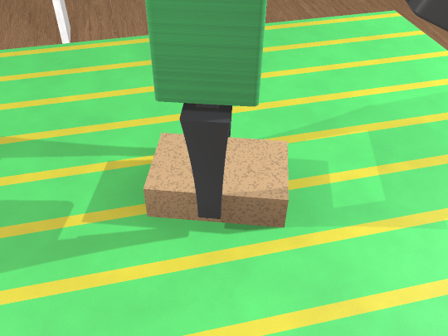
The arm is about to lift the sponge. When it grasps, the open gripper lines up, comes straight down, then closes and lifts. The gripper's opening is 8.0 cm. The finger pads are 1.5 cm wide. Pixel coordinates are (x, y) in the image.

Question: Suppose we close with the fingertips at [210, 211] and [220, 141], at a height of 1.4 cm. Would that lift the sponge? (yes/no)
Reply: yes
